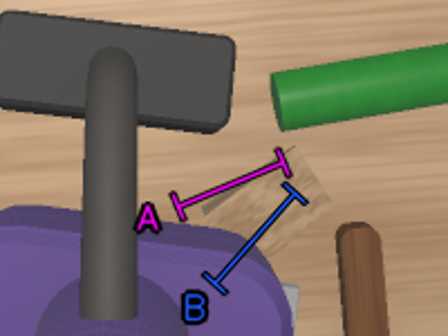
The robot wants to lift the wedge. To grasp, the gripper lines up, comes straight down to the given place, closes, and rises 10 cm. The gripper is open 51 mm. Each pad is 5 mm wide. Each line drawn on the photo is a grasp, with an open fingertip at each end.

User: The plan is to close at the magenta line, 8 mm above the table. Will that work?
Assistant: No
